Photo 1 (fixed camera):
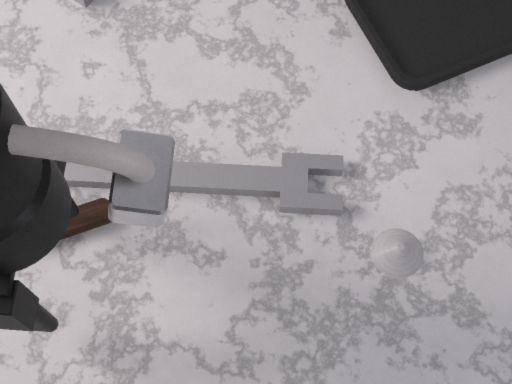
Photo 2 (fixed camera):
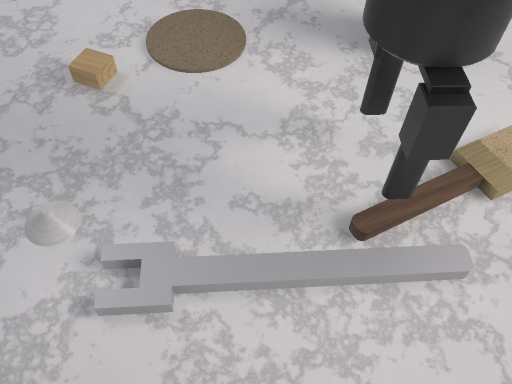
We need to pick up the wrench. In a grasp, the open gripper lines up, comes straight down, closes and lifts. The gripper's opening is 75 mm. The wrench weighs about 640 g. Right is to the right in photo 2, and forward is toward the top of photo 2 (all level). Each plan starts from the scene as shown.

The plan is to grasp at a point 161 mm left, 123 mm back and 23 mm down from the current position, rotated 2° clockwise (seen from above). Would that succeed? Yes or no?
No

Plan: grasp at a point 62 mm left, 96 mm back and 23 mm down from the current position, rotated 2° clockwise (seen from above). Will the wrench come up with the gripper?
No

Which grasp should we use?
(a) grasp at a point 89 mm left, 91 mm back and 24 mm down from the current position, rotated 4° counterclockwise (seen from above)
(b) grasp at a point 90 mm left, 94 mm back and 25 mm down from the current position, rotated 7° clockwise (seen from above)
(a)
